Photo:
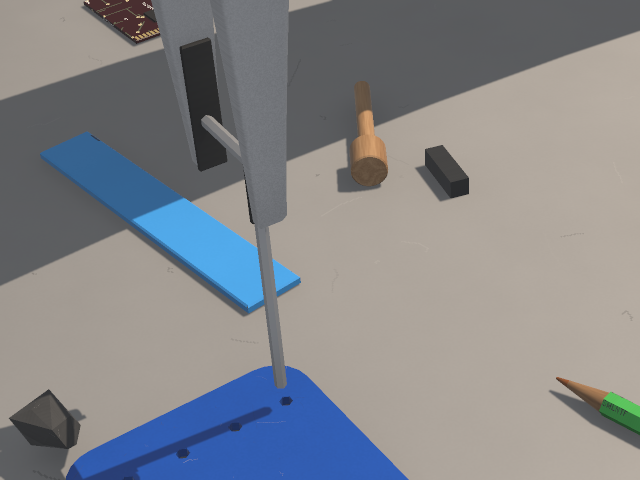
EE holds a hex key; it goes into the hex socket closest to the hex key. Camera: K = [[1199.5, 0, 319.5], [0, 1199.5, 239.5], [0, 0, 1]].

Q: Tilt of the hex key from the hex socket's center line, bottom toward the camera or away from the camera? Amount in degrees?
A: 0°
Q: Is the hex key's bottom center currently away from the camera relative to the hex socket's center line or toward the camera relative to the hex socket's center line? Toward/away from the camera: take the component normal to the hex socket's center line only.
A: toward
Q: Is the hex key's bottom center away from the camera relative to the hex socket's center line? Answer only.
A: no
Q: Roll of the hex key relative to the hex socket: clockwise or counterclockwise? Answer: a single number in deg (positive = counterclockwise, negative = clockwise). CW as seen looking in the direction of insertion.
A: -2
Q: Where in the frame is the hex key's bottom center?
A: (280, 385)
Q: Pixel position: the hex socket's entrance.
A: (285, 400)
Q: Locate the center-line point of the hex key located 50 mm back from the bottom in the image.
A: (264, 246)
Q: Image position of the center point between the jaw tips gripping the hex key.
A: (238, 191)
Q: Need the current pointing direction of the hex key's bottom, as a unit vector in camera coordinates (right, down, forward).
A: [0.07, 0.80, 0.60]
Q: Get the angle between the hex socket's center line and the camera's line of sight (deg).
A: 46°
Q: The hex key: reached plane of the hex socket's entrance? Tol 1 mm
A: no
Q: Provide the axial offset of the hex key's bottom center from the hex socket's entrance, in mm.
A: 7.6 mm
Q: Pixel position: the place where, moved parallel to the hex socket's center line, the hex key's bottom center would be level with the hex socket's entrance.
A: (283, 404)
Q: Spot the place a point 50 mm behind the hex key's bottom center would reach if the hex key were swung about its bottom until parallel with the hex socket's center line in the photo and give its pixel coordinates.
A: (264, 246)
